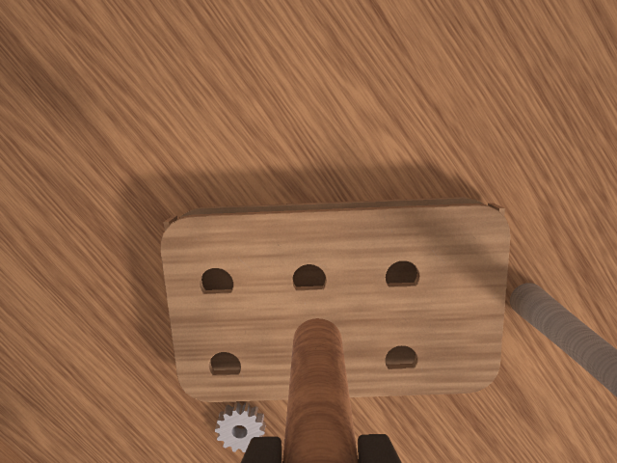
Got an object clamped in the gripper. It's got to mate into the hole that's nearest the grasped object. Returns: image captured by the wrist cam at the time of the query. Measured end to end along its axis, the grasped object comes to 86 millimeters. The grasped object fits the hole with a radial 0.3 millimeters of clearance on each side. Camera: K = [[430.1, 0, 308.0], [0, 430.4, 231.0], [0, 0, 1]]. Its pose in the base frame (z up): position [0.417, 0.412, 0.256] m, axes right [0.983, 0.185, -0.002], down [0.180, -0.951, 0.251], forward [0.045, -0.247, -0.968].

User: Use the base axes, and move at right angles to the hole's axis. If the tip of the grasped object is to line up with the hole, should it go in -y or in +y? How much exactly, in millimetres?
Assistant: -y, 7 mm
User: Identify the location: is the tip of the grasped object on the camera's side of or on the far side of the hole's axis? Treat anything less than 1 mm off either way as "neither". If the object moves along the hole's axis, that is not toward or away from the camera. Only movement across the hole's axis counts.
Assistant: Camera's side
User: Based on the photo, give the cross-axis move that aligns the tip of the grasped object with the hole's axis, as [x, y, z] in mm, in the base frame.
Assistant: [-2.0, -6.7, 0.0]
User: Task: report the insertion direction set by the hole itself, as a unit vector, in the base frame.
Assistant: [0.00, 0.00, -1.00]
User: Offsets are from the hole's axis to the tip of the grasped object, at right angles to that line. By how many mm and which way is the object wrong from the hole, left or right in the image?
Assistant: 3 mm right
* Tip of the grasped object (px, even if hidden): [317, 339]
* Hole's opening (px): [309, 280]
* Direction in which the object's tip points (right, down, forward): [0.01, -0.25, 0.97]
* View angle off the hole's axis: 21°
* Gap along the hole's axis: 79 mm
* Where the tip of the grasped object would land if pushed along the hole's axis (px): [314, 270]
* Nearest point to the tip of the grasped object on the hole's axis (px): [309, 354]
